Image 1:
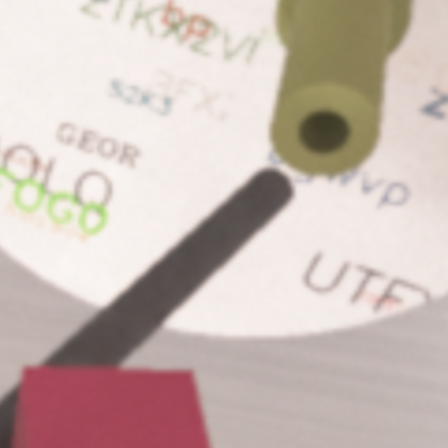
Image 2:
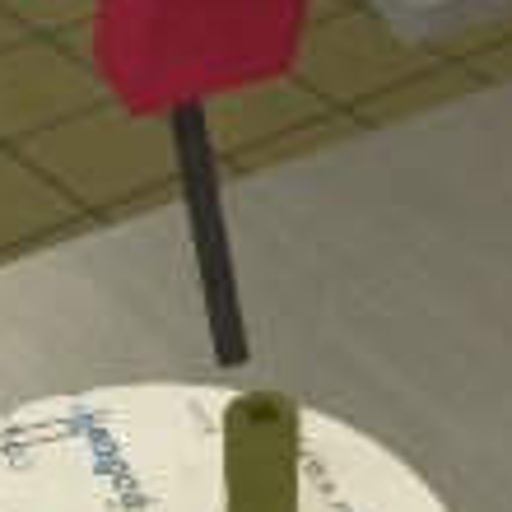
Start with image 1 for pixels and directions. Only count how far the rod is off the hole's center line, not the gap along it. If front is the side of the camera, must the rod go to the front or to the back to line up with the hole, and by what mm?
To the front, 2 mm.
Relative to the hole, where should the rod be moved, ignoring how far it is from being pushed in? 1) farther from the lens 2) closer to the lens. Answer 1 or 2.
2
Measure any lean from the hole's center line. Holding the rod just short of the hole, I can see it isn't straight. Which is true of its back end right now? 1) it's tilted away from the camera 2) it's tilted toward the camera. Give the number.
2
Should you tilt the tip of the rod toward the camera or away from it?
toward
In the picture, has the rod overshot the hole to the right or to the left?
It has overshot to the left.
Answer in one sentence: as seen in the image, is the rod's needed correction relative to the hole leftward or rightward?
Its needed correction is rightward.
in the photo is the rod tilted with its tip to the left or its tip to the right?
right
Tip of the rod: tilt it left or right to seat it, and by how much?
Left by 21.0°
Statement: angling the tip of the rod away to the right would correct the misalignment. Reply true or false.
false
